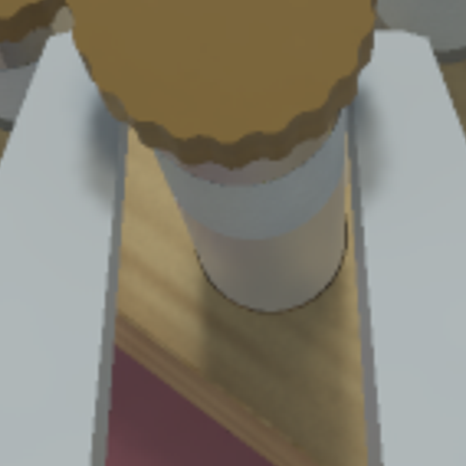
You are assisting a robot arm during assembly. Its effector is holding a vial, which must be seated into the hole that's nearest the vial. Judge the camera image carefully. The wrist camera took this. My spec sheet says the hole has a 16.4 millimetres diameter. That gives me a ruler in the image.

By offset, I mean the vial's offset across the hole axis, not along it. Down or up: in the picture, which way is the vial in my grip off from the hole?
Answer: down
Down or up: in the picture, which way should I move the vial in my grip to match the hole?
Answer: up
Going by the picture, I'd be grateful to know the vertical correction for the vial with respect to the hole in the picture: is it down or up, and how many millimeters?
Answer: Up, 0.8 mm
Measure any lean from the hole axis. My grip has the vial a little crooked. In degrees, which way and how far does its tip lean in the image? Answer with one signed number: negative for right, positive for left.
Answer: -3°
